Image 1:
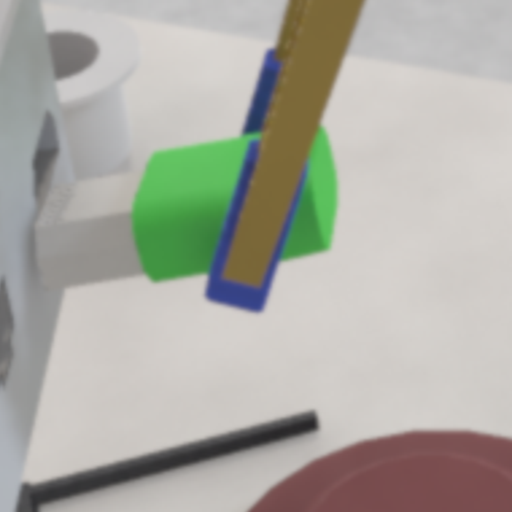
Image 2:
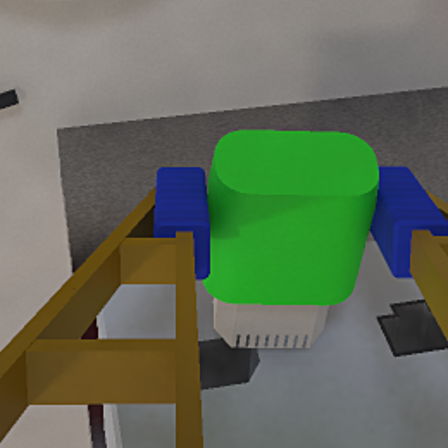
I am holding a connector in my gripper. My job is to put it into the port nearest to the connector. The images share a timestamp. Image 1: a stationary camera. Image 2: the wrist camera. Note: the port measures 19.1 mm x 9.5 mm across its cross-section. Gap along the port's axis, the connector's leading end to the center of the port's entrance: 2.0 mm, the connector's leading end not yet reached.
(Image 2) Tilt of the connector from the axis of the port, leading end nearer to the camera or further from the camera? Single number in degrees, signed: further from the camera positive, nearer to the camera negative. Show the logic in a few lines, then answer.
If it were straight, the connector would be seen about 41° from end-on
It's seen about 34° from end-on
Its tail end leans 41 - 34 = 7° nearer to the camera, so its leading end points further from the camera
=> 7

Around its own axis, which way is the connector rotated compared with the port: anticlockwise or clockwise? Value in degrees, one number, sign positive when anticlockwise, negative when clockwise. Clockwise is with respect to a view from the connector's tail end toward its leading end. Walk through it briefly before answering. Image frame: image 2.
Across its leading end, its midline runs from (213,324) to (322,326)
Matched to the port, that would run from (214,333) to (320,318)
So it's rolled about 10° clockwise
=> -10

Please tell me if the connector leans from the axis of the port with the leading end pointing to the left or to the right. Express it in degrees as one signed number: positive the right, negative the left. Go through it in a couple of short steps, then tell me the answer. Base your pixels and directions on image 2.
Leading end at (268,325)
30 mm back along its center line: (288,208)
If it were straight, that would be at (278,189)
The difference has a component of 9.7 px to the right
At about 6.74 px/mm, that's 9.7 / 6.74 = 1.4 mm
Its tail end leans asin(1.4 / 30) = 3° that way, so its leading end points to the left
=> -3

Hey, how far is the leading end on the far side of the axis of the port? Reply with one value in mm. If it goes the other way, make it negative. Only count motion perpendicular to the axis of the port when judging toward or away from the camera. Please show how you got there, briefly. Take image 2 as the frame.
Image 2: leading end at (268,325), port at (202,364)
Image 1: leading end at (51,232), port at (45,159)
Let g be the gap along the axis, d the offset away from image 2's camera, and s the offset to the right in image 2
s ≈ 10.6 mm
In image 2 it looks 6.5 mm out along the axis: 0.63 g + 0.78 d - 0.04 s = 6.5
In image 1 it looks 0.4 mm out along the axis: 0.98 g + 0.07 d - 0.2 s = 0.4
Solving: g = 2.1 mm, d = 7.2 mm
=> 7.2
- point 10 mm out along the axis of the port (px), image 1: (113,155)
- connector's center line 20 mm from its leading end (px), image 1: (188,209)
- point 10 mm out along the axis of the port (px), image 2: (202,322)
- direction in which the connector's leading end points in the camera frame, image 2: [-0.05, 0.77, 0.64]
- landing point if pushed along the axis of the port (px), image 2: (267,333)
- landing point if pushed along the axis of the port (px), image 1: (36,233)

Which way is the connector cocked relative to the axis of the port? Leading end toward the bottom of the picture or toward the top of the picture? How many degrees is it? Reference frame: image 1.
6° down

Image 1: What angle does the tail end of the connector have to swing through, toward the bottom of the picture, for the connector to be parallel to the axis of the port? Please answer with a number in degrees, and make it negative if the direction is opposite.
6
